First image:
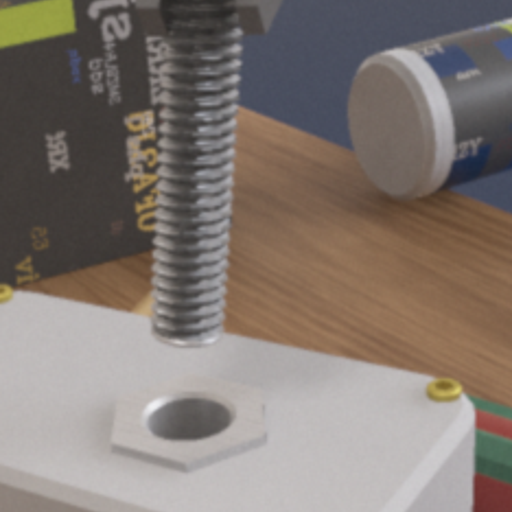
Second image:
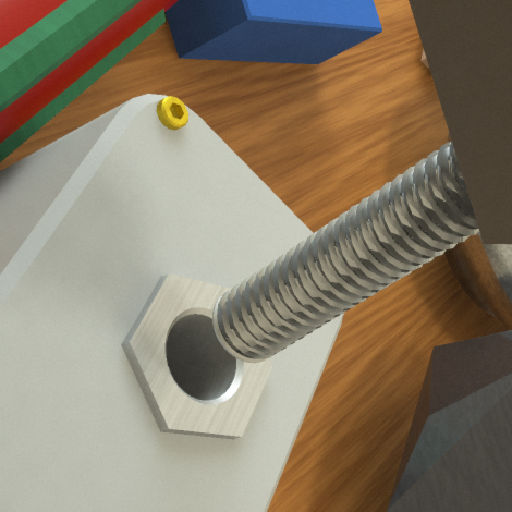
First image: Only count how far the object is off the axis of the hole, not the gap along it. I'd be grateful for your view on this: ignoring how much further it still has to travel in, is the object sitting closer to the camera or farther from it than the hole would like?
farther

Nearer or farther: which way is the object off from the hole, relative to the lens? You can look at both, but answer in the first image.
Farther

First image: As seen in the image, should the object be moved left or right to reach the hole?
Left

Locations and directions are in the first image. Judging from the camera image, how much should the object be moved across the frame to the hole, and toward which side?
0.7 mm toward the left

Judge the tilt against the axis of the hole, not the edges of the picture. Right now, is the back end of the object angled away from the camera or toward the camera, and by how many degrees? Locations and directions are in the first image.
Away from the camera, 5 degrees

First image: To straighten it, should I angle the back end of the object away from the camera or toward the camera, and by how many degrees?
Toward the camera, 5 degrees

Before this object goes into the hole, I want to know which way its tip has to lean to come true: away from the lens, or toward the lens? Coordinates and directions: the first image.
Away from the lens

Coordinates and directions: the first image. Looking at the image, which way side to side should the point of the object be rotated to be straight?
Right
